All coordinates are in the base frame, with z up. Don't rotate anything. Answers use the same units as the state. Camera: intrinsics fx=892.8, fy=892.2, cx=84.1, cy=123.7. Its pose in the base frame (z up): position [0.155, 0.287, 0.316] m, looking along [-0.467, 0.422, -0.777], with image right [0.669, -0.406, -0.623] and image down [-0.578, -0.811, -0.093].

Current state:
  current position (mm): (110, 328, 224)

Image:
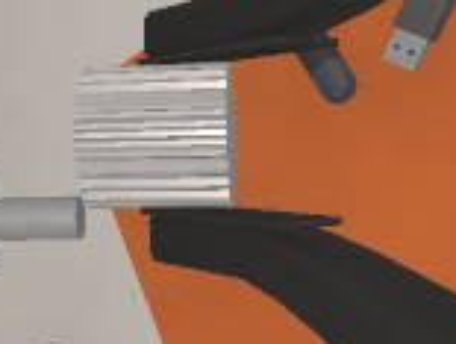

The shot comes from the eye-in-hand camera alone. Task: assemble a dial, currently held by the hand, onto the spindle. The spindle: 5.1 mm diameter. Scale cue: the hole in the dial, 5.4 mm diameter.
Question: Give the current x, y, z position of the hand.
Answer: (110, 328, 224)
